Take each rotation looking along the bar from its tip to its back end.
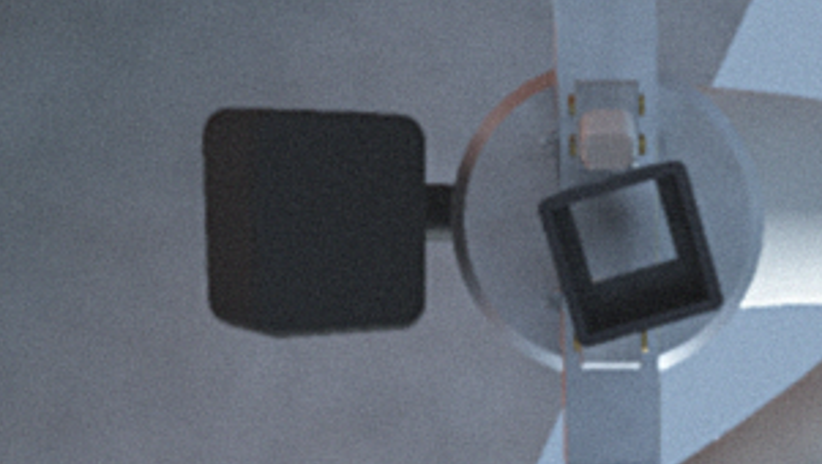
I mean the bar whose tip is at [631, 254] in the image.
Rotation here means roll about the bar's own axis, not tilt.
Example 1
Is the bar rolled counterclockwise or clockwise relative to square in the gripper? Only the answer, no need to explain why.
counterclockwise
